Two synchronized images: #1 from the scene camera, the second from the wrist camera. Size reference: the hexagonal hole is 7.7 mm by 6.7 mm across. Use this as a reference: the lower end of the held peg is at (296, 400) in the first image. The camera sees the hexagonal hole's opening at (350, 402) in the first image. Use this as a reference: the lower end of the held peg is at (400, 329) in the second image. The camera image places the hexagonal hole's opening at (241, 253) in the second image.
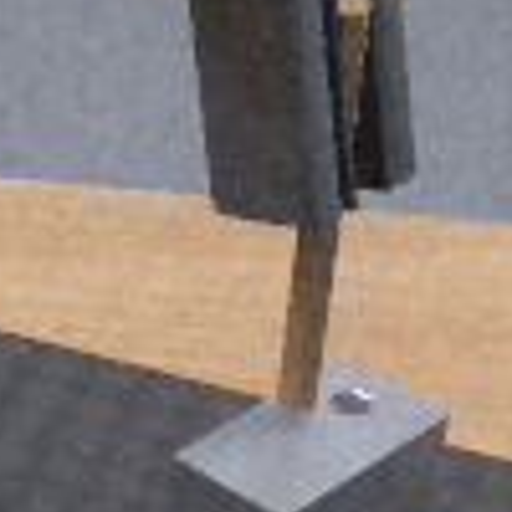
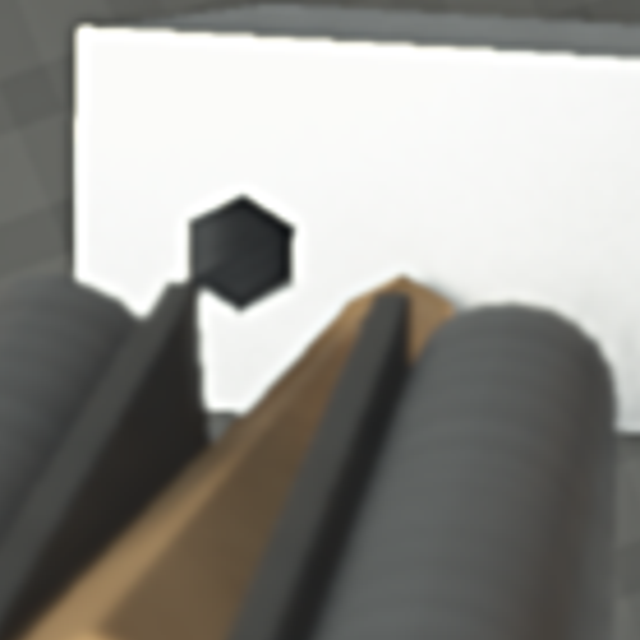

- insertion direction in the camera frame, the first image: [-0.08, 0.78, 0.62]
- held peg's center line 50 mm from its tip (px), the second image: (242, 542)
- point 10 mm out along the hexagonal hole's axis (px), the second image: (200, 276)
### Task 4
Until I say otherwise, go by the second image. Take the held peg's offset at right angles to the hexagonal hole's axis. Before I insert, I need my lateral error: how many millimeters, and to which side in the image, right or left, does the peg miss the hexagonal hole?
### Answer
10.5 mm, right
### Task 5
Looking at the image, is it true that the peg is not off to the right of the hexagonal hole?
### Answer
No
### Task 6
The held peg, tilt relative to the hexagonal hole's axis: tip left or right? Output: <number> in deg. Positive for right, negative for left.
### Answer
-2.5
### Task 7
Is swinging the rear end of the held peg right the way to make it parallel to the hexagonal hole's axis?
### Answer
no
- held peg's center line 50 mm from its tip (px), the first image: (330, 141)
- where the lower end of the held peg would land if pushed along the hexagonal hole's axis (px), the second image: (409, 321)
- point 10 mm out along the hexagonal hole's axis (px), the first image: (359, 352)
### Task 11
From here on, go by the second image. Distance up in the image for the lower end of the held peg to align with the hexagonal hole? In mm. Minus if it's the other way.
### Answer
4.4
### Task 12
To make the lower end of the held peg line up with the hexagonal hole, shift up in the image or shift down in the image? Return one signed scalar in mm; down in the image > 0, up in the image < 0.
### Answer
-4.4
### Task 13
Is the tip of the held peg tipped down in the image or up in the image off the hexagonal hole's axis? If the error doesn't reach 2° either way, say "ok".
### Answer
ok
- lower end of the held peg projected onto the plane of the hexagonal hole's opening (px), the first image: (294, 416)
